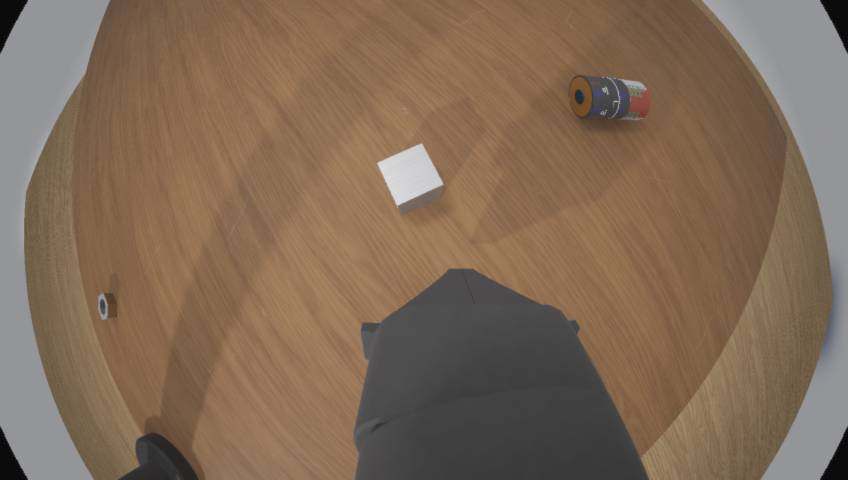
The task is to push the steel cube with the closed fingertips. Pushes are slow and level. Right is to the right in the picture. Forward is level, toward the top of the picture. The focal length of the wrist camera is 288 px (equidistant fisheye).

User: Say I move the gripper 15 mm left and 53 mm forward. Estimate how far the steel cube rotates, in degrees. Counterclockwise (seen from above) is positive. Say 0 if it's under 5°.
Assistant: 20
